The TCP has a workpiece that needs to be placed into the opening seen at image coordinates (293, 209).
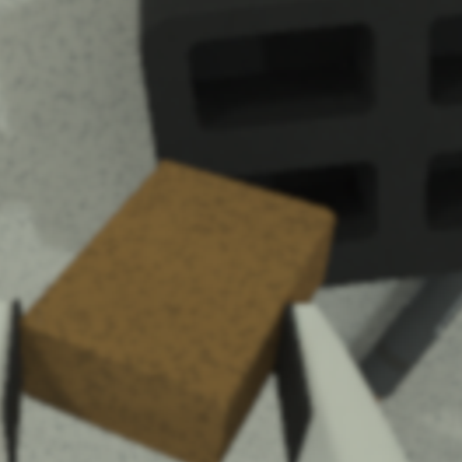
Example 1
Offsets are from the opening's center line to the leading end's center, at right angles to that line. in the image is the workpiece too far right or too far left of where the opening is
too far left
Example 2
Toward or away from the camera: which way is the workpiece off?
Toward the camera
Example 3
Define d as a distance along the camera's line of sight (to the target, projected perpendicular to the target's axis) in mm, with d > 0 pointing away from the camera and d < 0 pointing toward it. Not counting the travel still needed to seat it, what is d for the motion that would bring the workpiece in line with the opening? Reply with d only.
15
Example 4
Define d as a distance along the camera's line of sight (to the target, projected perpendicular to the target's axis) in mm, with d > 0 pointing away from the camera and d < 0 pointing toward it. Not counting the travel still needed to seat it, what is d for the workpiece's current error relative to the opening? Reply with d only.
-15
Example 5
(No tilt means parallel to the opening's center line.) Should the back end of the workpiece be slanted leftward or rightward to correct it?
It should be slanted rightward.
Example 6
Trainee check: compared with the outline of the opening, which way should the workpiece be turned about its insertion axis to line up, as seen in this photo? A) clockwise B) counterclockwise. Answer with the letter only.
B
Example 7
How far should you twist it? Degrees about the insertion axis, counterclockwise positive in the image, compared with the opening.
+10
